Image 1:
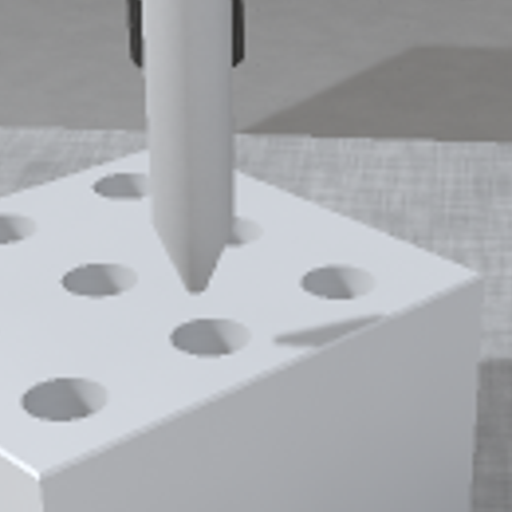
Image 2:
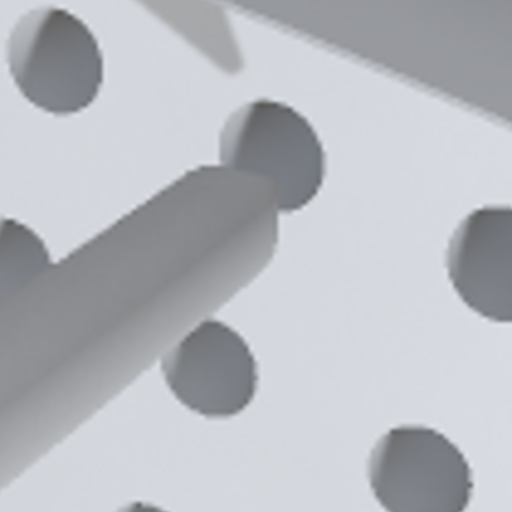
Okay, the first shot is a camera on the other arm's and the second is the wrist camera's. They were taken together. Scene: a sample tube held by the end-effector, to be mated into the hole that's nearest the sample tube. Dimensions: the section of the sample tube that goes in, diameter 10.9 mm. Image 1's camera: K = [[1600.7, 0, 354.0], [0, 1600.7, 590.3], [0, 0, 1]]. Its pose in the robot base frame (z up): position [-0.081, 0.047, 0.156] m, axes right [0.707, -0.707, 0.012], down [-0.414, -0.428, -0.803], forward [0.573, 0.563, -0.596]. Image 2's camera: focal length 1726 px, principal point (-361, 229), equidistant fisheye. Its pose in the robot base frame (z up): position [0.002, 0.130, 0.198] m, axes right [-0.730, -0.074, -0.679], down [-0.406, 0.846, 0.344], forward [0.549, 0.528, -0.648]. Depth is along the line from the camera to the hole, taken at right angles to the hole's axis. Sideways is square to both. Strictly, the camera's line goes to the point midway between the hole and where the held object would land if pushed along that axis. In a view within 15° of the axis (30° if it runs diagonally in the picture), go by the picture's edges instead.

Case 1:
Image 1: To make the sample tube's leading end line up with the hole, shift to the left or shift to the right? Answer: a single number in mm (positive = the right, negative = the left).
1.8
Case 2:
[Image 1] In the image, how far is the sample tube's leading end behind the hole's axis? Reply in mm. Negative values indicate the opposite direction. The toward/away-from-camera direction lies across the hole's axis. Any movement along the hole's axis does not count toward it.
-2.7
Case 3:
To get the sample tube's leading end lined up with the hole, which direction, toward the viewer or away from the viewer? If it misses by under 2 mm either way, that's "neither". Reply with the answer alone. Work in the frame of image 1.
Away
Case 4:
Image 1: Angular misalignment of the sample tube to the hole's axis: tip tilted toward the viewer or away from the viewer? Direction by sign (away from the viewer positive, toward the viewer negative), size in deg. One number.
1.0
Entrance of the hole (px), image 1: (211, 336)
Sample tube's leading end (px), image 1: (195, 288)
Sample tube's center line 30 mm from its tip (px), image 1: (188, 70)
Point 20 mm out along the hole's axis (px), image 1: (204, 202)
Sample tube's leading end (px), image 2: (265, 190)
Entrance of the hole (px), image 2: (270, 157)
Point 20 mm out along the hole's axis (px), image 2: (180, 228)
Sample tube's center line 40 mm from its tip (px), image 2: (49, 356)
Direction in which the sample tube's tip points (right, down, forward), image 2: [0.68, -0.32, 0.66]
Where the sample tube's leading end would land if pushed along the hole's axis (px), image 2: (301, 160)
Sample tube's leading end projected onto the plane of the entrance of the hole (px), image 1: (198, 346)
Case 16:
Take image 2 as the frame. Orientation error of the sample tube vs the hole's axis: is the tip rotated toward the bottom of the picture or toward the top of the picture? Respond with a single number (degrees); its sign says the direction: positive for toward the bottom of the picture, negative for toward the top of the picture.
0.8
